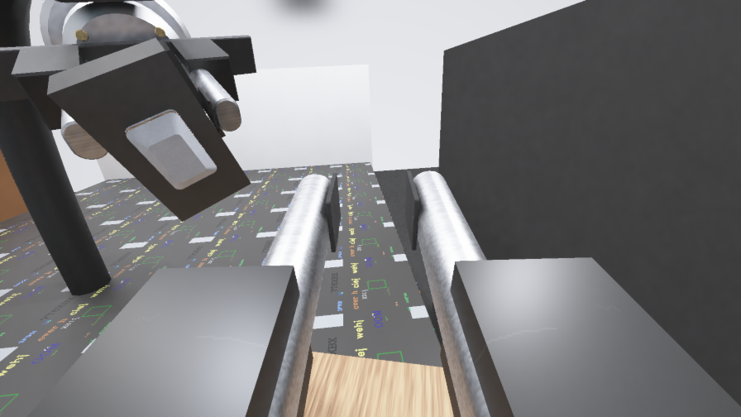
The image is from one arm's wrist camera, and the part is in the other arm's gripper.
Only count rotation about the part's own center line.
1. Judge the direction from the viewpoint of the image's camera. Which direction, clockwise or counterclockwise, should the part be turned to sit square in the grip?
clockwise
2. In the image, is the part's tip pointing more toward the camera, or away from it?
toward
